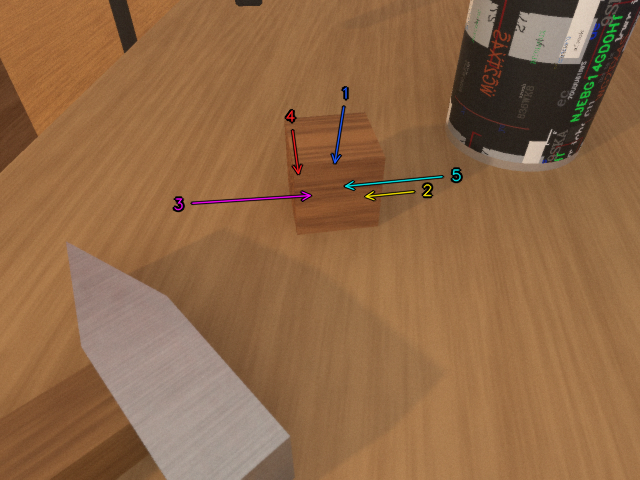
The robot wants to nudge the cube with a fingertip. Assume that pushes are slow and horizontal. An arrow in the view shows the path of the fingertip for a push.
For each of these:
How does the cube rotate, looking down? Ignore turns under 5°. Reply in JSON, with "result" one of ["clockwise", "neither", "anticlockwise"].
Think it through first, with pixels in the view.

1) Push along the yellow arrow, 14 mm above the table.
Center of mass: [331, 172]
Path: [413, 191] to [366, 196]
Looking along the push, its line passes 13 mm left of the center of mass.
Pushing on the left turns it clockwise.
Answer: {"result": "clockwise"}
